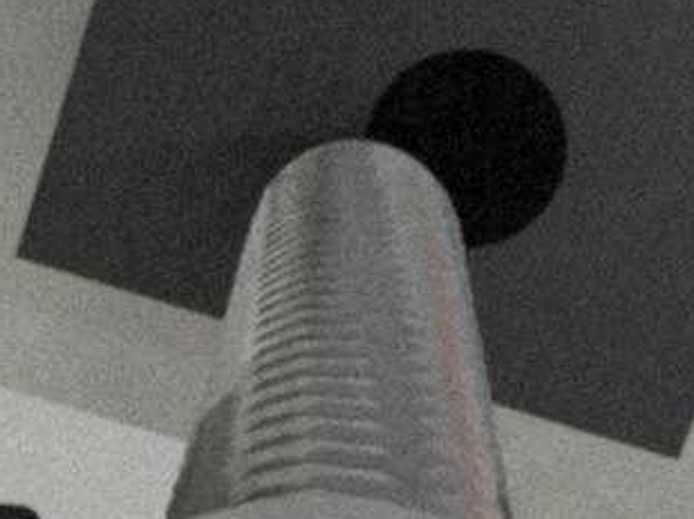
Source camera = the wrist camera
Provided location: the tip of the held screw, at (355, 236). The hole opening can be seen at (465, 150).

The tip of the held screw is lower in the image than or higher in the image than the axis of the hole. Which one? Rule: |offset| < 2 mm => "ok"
Lower

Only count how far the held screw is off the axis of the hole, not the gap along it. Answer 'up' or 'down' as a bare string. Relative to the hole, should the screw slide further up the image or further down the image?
up

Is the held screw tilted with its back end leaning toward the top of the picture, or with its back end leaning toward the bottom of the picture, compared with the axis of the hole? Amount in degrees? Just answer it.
Up, 0.1°

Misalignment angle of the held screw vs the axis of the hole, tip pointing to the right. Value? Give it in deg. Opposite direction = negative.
3.9

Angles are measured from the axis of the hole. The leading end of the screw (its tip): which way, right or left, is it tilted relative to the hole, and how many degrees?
Right, 3.9°

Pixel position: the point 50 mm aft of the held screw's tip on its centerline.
(345, 432)

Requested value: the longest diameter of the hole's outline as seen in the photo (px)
206 px

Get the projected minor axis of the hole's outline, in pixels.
198 px

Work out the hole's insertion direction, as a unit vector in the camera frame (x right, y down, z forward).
[-0.03, -0.19, 0.98]

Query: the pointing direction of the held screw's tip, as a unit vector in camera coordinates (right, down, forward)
[0.03, -0.19, 0.98]

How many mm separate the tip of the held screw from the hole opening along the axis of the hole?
Unclear from nearly end-on: roughly 0 to 13 mm. A side view would settle it.

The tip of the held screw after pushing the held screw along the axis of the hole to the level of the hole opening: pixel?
(351, 218)

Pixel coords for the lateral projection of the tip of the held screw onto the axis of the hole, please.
(474, 165)
